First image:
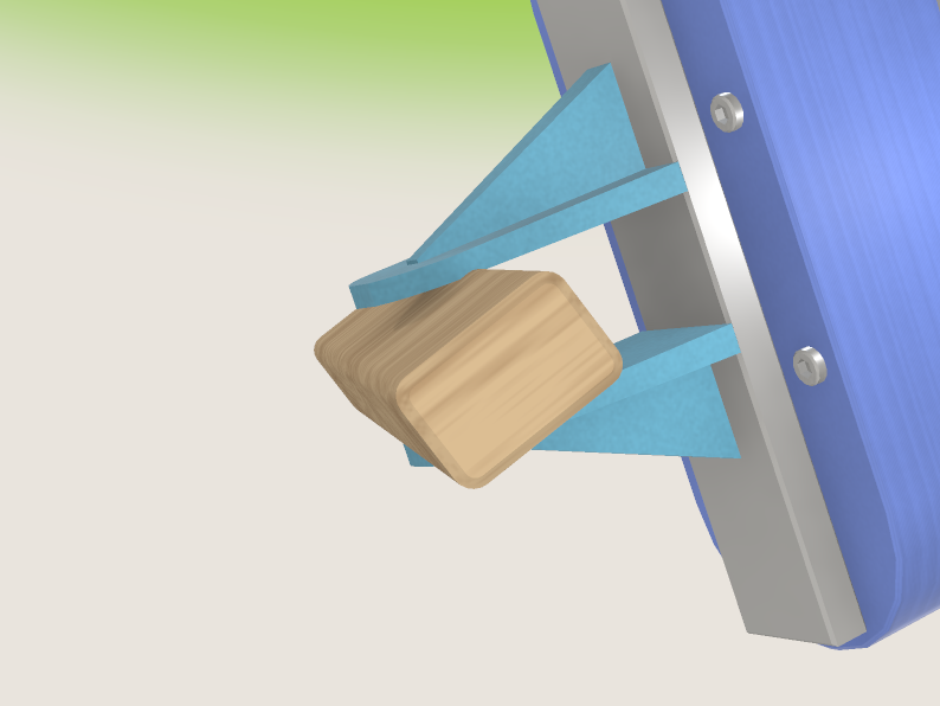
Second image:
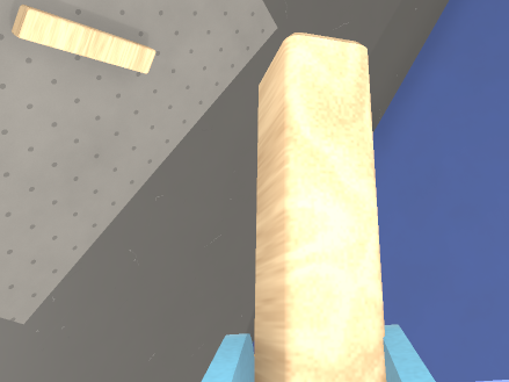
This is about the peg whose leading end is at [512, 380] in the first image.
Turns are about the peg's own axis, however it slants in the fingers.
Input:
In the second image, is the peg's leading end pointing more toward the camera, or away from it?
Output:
away
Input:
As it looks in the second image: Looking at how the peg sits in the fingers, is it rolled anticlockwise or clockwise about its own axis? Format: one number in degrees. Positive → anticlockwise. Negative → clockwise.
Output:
-18.6
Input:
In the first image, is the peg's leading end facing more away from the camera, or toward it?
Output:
toward
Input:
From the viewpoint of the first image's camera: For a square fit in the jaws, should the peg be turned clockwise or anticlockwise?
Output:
clockwise
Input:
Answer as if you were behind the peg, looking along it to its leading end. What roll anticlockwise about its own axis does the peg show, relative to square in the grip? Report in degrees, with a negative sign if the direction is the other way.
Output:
-18.6
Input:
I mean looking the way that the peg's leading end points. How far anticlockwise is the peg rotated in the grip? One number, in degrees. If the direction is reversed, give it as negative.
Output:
-18.6
